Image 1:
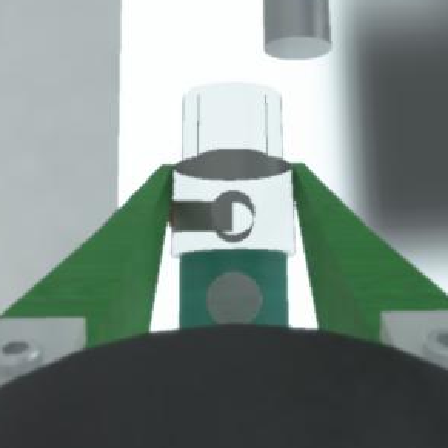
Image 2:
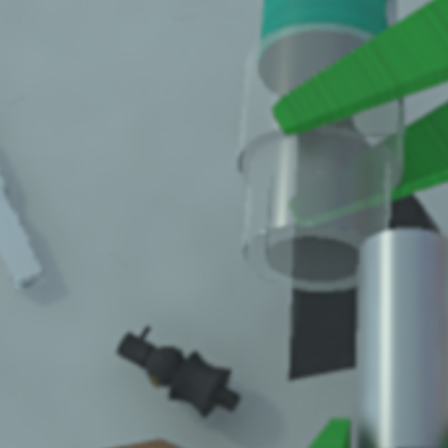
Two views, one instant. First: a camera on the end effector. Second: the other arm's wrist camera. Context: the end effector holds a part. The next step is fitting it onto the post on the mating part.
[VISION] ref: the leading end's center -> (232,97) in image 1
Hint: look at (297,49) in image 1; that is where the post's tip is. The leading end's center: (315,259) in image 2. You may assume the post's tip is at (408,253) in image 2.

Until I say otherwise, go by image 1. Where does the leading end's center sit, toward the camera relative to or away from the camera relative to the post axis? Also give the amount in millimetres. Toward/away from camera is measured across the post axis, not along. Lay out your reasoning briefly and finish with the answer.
Image 1: leading end at (232,97), post at (297,49)
Image 2: leading end at (315,259), post at (408,253)
Let g be the gap along the axis, d the offset away from image 1's camera, and s the offset to the right in image 1
s ≈ -15.5 mm
In image 1 it looks 11.2 mm out along the axis: 0.93 g + 0.36 d + 0.02 s = 11.2
In image 2 it looks -15.7 mm across the axis (right is positive): -1.0 d + 0.04 s = -15.7
Solving: g = 6.5 mm, d = 15.1 mm
=> 15.1 mm away
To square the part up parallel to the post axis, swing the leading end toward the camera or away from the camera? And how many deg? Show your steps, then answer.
If it were straight, the part would be seen about 73° from end-on
It's seen about 72° from end-on
Its rear end leans 73 - 72 = 1° toward the camera, so its leading end points away from the camera
=> 1° toward
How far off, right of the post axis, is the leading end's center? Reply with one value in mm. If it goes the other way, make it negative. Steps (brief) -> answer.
Leading end at (232,97), post at (297,49)
Gap along the axis ≈ 6.5 mm
Pushed straight on, it lands at (232,72)
Its miss has a component of 65.7 px left
Scale that way ≈ 4.25 px/mm
Offset = 65.7 / 4.25 = 15.5 mm
=> -15.5
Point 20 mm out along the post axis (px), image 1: (300,134)
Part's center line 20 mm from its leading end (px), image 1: (232,178)
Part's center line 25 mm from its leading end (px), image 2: (322,132)
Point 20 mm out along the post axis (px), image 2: (408,142)
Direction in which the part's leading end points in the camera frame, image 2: [-0.02, 0.89, -0.45]
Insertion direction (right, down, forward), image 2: [0.00, 0.89, -0.45]
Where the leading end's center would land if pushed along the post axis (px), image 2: (313,295)
